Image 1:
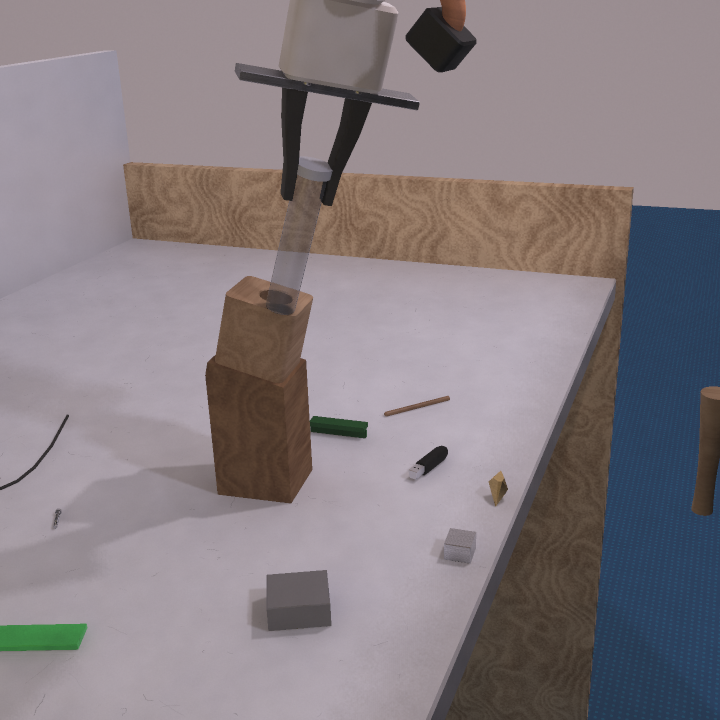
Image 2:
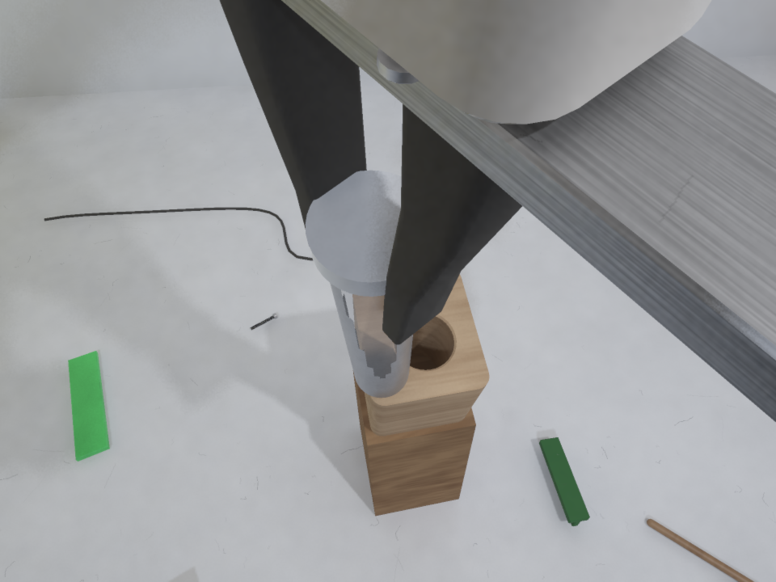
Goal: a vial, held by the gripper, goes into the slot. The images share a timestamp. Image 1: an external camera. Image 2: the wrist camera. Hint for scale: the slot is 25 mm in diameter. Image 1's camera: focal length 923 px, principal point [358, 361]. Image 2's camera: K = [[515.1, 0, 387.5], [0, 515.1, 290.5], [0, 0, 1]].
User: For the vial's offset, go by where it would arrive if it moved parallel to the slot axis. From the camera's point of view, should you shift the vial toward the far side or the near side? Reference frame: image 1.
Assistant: The far side
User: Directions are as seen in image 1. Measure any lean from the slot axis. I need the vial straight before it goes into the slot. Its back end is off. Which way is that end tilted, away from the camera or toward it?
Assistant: Toward the camera.
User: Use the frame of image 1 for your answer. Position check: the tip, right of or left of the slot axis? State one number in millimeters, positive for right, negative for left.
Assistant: 4.5
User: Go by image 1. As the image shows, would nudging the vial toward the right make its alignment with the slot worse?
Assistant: Yes
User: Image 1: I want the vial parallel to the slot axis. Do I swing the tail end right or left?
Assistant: left
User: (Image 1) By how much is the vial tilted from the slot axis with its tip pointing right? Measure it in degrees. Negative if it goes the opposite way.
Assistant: -2
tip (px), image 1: [280, 308]
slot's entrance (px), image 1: [276, 296]
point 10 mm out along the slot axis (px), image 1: [278, 284]
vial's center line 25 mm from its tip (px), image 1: [287, 277]
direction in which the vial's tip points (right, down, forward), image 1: [-0.25, 0.84, 0.49]
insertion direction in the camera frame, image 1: [-0.21, 0.87, 0.44]
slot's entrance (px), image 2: [424, 340]
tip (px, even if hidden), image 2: [381, 371]
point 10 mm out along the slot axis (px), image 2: [426, 330]
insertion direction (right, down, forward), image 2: [-0.03, 0.46, 0.89]
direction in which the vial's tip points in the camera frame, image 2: [0.01, 0.41, 0.91]
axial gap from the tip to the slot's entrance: 0.8 mm
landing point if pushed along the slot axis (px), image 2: [381, 371]
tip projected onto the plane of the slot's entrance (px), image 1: [279, 309]
